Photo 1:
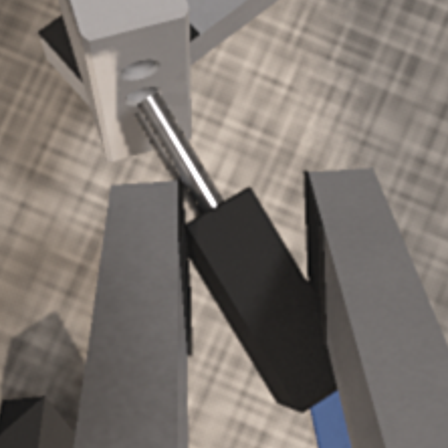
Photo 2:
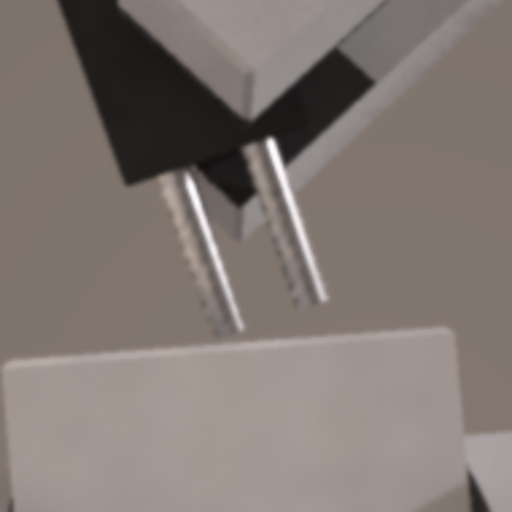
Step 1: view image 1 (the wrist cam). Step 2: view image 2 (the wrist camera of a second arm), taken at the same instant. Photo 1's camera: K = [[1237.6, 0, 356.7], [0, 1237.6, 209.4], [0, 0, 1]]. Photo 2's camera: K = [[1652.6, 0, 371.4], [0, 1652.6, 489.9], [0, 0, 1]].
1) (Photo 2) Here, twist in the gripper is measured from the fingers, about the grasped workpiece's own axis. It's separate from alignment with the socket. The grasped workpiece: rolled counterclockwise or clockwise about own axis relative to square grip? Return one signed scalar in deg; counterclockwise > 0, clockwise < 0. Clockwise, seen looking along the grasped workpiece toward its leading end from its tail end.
-8

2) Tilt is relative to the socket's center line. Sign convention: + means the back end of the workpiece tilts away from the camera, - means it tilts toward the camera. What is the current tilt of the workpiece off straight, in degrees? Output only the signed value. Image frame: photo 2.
-16

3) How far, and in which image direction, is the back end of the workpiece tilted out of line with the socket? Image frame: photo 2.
14° to the left

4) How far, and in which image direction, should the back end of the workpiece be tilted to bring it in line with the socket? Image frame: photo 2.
14° to the right

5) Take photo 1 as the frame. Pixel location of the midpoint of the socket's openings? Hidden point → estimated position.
(141, 83)

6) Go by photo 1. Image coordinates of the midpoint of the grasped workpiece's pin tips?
(146, 104)

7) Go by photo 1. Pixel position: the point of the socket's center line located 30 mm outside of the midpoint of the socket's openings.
(212, 304)

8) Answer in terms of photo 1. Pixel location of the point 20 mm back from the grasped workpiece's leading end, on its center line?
(228, 241)

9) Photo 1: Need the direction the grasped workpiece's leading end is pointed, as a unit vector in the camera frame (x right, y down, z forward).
[-0.51, -0.86, -0.04]

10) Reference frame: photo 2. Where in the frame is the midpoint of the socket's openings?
(275, 347)

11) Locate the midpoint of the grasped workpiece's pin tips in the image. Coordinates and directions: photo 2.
(271, 317)

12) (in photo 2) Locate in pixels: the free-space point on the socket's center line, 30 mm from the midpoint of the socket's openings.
(246, 24)

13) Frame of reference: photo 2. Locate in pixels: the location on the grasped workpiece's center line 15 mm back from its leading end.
(216, 160)

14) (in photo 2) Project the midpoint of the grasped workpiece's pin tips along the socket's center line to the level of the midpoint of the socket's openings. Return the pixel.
(274, 347)

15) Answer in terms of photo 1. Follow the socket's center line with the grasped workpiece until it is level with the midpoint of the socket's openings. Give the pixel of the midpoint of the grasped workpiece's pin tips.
(139, 84)
